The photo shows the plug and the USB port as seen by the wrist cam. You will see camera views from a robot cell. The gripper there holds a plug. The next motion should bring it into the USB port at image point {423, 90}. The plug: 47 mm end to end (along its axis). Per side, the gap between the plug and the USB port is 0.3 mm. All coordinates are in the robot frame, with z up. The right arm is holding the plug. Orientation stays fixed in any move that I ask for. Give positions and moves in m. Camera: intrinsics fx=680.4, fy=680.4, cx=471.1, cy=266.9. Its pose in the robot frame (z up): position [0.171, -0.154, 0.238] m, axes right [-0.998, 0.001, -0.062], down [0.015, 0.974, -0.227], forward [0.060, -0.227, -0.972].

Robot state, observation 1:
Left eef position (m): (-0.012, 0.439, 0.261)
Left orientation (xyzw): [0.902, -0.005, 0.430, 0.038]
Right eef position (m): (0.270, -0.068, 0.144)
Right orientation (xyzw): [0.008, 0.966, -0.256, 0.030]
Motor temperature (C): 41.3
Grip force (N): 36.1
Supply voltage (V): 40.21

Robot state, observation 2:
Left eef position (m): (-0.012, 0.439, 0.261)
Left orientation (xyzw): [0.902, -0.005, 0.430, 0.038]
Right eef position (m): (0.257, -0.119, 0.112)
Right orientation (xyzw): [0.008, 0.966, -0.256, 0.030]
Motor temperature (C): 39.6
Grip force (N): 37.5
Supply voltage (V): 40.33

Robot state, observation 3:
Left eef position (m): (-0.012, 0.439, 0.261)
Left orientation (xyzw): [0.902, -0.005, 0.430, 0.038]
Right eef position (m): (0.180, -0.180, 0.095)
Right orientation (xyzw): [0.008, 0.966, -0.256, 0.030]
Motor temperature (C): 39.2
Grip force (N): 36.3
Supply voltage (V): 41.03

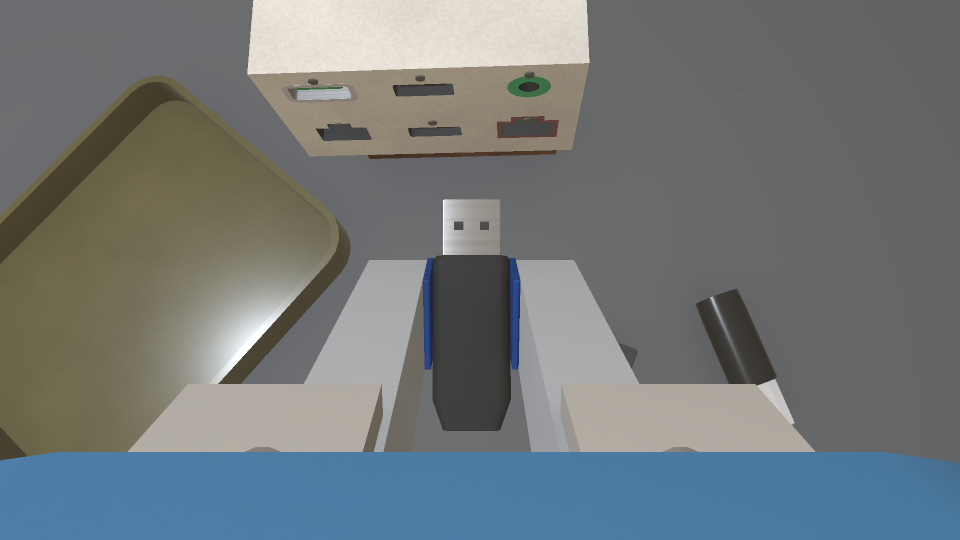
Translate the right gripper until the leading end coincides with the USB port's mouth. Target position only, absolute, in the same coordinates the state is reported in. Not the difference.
(0.190, -0.202, 0.102)
